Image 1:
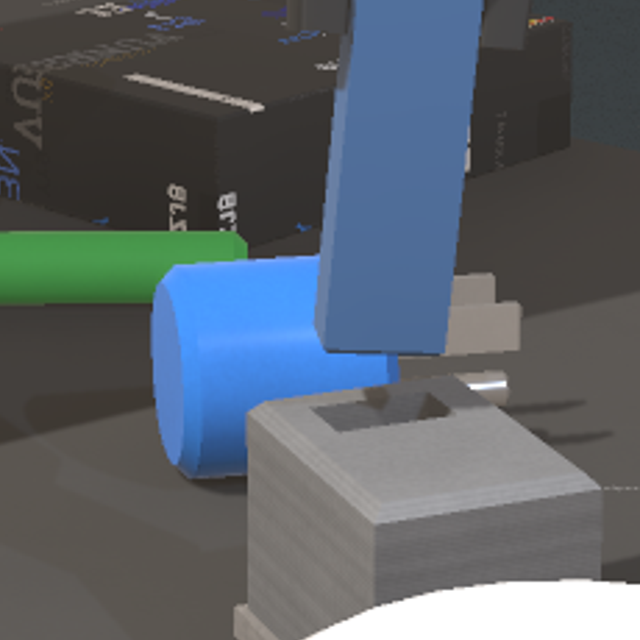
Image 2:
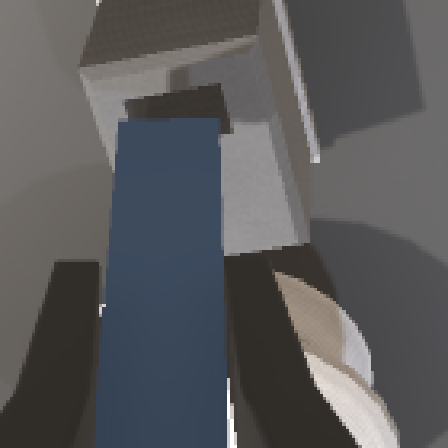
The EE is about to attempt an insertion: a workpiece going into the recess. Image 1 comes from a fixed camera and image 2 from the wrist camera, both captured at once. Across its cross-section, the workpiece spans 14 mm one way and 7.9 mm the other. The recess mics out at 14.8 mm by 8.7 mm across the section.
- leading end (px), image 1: [378, 344]
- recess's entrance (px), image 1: [383, 411]
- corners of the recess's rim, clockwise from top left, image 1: [309, 408], [427, 391], [458, 415], [338, 432]
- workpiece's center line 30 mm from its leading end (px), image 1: [403, 93]
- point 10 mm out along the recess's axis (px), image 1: [383, 328]
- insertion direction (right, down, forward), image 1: [-0.01, 0.96, 0.27]
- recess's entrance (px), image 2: [178, 117]
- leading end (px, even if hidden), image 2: [169, 139]
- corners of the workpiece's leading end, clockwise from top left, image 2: [124, 120], [213, 120], [214, 157], [126, 158]
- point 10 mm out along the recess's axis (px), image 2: [171, 154]
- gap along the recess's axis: 7.8 mm
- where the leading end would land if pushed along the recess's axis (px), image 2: [174, 111]
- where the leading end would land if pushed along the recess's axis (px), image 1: [377, 408]

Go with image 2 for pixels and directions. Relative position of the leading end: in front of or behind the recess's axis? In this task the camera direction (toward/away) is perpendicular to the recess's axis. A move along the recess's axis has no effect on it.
in front

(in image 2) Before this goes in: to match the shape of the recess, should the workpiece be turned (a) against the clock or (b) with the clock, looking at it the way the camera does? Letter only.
a

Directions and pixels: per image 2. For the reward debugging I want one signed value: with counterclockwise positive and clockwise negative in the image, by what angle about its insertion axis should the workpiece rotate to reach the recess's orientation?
14°

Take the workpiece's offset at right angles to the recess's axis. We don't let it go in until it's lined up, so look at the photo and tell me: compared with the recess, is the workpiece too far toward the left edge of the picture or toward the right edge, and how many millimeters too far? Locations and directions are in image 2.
Toward the left edge, 0.6 mm

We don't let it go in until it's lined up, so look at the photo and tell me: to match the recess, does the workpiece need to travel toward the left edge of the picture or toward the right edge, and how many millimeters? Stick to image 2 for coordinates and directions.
Toward the right edge, 0.6 mm

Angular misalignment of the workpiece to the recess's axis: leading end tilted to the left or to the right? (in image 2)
left

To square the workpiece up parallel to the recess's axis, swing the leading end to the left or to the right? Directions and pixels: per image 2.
right

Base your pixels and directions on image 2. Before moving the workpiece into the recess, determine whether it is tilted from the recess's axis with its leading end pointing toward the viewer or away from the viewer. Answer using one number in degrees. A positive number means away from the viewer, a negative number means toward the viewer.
-1

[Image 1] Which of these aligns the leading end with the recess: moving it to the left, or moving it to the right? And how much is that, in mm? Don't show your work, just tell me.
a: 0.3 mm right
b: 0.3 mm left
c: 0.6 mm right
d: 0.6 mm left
c

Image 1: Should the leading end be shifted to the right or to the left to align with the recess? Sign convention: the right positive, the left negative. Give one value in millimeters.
0.6
